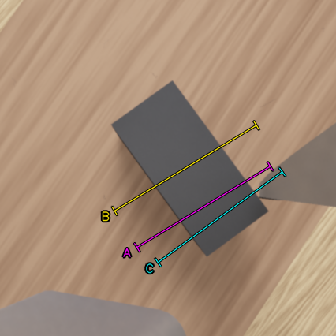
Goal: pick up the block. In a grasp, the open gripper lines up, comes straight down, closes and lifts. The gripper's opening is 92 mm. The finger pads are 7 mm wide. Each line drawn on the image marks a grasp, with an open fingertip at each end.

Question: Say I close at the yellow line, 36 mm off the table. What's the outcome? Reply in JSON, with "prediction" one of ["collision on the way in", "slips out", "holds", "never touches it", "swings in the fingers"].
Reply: {"prediction": "holds"}
